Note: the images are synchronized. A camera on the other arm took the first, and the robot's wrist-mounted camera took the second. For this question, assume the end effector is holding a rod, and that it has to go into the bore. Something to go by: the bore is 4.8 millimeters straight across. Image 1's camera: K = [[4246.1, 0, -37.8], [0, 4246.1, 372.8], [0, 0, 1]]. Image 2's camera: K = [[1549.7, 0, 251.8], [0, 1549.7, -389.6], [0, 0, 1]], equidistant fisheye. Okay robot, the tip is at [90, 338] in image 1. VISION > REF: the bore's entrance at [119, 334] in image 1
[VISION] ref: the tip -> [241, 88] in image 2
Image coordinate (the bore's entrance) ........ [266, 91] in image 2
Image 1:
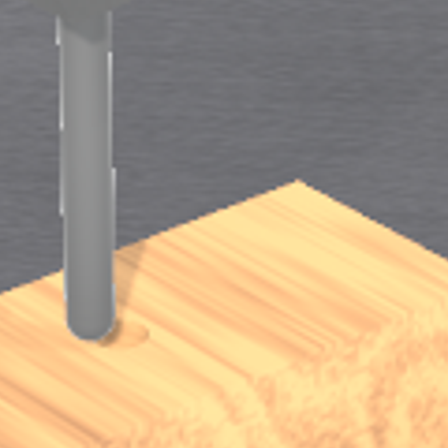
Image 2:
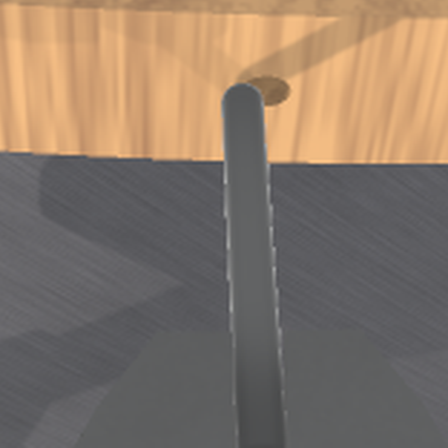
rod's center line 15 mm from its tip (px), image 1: [87, 164]
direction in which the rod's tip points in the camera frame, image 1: [0.03, 0.90, 0.44]
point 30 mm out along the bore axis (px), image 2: [271, 365]
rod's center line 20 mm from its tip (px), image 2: [251, 257]
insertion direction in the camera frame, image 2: [-0.01, -0.56, 0.83]
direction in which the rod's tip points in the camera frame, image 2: [-0.05, -0.52, 0.85]
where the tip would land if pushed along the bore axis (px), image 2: [241, 86]
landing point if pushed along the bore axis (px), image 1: [90, 340]
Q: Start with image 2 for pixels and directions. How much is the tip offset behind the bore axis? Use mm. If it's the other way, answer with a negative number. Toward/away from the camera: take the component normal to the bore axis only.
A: -0.8
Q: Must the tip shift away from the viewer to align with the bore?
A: yes
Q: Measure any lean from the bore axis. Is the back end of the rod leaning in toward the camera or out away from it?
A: toward
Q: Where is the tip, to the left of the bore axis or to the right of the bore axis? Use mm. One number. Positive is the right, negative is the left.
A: -2.3
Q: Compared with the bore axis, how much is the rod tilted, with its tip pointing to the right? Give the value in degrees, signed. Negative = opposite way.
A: -2
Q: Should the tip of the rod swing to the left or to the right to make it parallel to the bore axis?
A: right
